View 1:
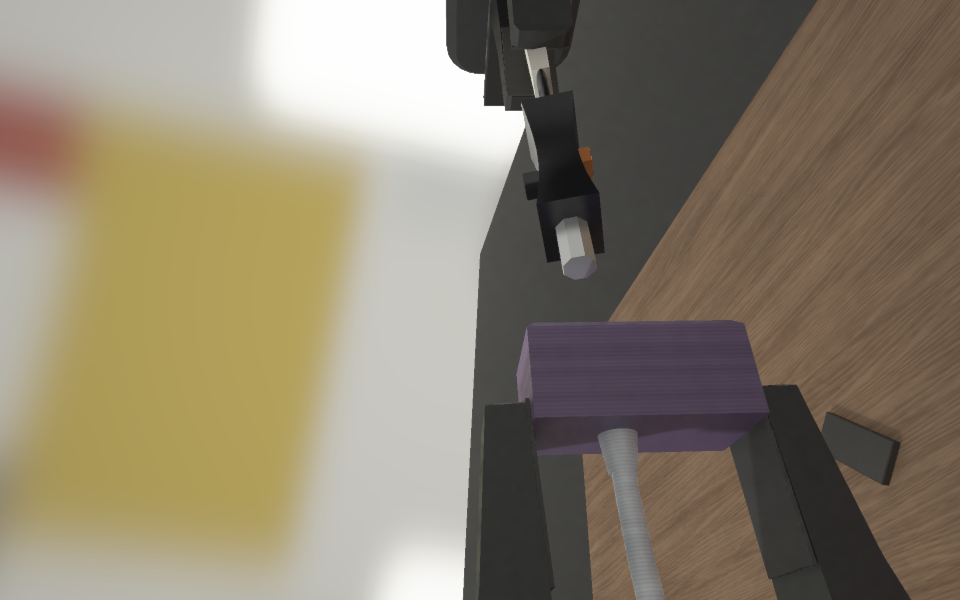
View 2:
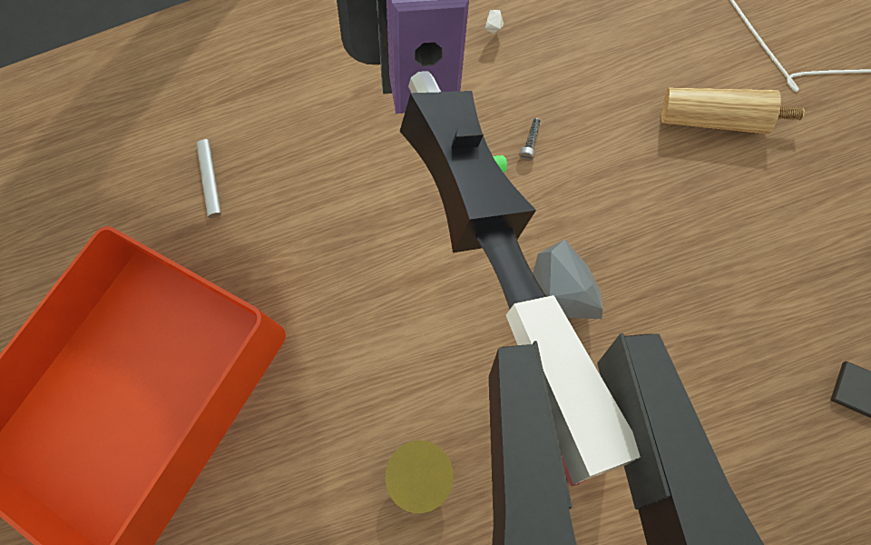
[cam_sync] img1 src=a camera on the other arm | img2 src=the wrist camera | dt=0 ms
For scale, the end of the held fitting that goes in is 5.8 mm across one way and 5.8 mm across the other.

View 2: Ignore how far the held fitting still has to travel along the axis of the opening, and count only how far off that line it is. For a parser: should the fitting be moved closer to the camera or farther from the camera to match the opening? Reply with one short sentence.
It should be moved farther from the camera.
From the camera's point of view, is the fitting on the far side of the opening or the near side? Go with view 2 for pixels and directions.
The near side
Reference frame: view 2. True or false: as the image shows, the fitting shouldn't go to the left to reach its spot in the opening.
True
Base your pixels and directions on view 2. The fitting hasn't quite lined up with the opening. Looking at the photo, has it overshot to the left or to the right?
It has overshot to the left.
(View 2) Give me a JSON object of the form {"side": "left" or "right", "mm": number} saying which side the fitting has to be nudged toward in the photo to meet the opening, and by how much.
{"side": "right", "mm": 3.2}
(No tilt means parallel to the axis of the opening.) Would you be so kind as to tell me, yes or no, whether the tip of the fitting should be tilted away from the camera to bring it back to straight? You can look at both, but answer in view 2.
Yes
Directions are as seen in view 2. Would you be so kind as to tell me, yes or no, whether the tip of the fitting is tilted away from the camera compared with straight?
No
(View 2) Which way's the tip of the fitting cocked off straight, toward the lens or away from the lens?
Toward
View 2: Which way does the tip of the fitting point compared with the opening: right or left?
Left
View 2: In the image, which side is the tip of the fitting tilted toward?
Left
